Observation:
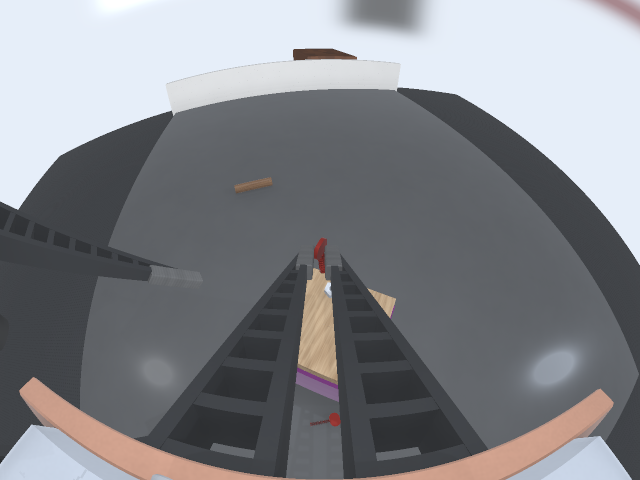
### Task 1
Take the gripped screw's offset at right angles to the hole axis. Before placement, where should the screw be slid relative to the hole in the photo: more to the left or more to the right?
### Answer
It should be slid more to the right.
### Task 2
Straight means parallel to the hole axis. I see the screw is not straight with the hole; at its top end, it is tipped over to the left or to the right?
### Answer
It is tipped to the left.
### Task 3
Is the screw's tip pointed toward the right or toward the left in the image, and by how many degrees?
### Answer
Toward the right, 5°
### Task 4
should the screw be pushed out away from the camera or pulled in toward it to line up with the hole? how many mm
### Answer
pulled in toward the camera, 2.2 mm
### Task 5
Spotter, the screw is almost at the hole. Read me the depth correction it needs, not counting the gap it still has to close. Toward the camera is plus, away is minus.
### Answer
+2.2 mm
